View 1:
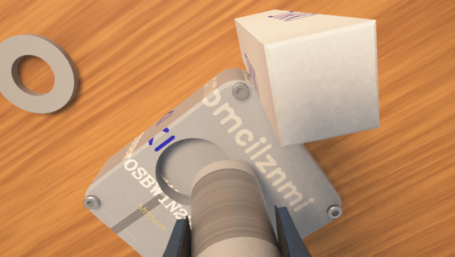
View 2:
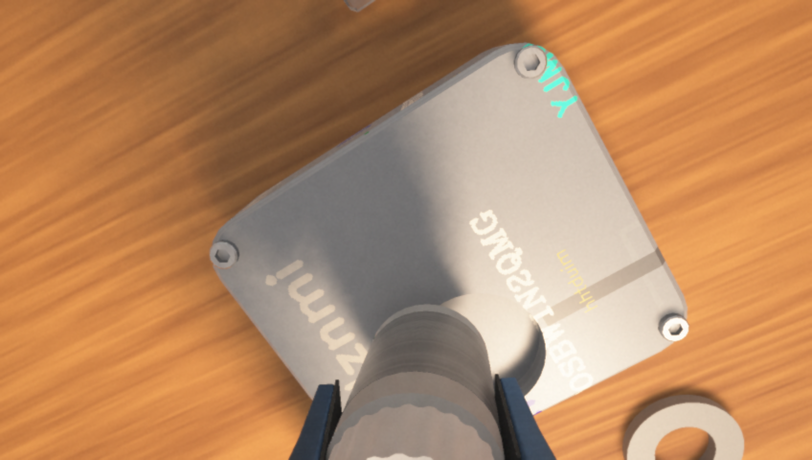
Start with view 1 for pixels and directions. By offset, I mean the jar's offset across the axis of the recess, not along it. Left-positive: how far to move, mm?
11.8 mm
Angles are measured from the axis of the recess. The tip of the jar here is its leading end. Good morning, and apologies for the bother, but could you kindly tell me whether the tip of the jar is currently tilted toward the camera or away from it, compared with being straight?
Toward
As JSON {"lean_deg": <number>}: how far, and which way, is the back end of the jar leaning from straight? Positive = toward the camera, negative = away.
{"lean_deg": -7.0}
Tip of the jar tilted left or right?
Left
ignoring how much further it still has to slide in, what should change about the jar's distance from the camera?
make it closer
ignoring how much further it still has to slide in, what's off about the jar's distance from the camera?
it's too far
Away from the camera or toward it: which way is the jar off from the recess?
away
